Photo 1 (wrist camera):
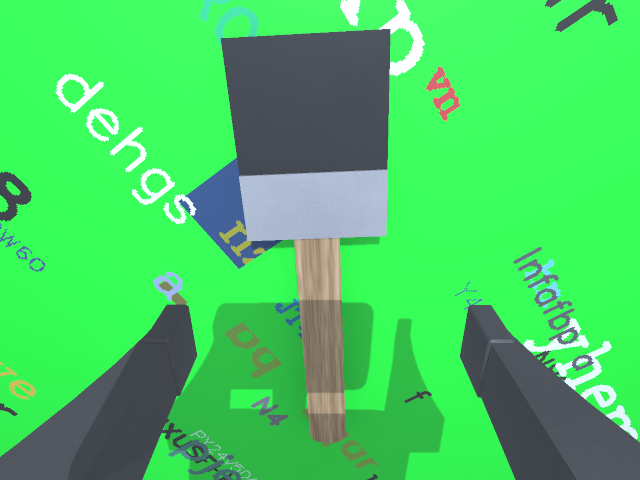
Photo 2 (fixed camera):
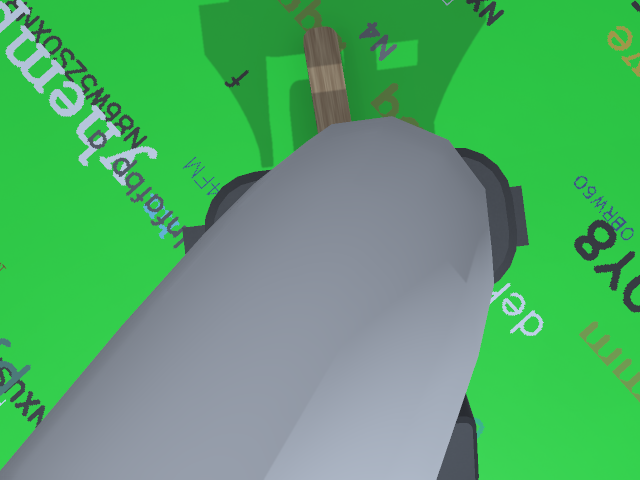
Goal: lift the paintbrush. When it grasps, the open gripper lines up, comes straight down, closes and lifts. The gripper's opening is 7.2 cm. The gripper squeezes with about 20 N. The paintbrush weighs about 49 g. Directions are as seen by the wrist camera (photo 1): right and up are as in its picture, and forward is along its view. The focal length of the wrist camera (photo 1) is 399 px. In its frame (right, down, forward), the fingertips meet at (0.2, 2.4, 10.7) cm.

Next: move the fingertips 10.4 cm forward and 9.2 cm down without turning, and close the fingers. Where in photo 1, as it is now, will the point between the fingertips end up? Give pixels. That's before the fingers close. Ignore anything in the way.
(324, 459)

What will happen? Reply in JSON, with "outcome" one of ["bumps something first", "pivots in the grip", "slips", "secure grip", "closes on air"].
{"outcome": "closes on air"}

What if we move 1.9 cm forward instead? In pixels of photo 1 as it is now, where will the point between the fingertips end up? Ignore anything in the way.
(325, 317)

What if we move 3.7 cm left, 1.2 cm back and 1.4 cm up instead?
(172, 284)

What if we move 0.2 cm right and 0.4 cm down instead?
(336, 345)

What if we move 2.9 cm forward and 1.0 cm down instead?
(326, 340)

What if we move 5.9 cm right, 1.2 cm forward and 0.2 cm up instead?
(525, 315)

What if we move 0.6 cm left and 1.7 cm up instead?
(304, 268)
